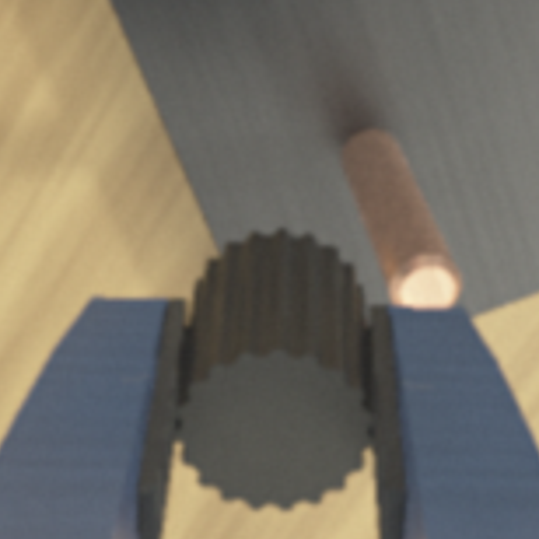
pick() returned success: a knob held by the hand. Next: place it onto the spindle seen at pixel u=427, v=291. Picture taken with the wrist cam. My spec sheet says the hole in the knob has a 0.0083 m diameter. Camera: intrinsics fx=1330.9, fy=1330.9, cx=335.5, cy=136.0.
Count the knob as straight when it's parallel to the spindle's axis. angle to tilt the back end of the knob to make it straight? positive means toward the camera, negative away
-3°
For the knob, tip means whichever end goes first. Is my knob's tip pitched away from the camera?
Yes.
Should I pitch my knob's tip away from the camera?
No.
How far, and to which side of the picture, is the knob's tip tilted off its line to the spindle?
8° to the right
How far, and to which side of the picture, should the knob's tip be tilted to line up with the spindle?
8° to the left
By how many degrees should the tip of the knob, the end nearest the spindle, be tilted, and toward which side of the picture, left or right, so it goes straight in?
8° to the left
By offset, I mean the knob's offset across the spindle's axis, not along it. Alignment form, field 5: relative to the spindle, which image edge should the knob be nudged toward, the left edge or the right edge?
Right edge
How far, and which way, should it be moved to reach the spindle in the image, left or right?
15.0 mm right
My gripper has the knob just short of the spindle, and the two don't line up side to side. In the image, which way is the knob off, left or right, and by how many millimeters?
Left, 15.0 mm
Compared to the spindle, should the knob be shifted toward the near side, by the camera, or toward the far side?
Toward the far side, 12.1 mm.
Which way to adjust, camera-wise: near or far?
Far.
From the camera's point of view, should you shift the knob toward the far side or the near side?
The far side
